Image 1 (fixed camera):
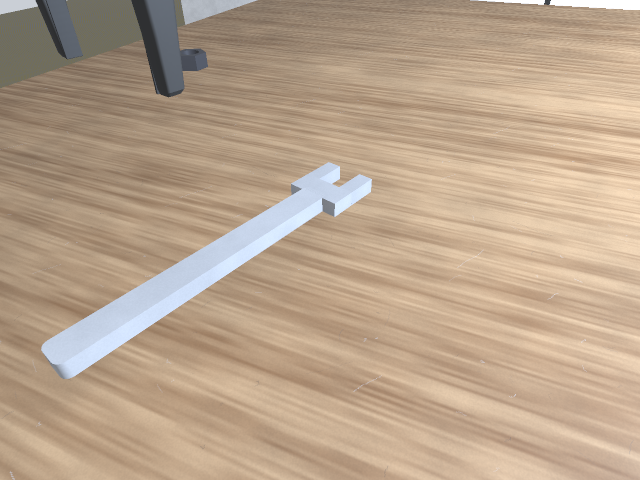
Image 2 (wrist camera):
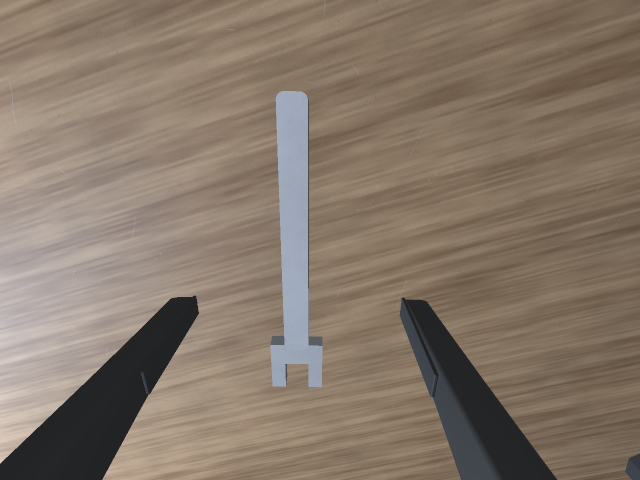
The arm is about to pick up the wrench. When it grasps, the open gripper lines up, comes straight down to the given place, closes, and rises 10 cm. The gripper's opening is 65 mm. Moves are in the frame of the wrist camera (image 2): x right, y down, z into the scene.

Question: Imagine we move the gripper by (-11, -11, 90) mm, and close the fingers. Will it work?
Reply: No

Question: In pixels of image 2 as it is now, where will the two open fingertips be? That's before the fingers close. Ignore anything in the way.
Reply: (237, 256) and (344, 257)
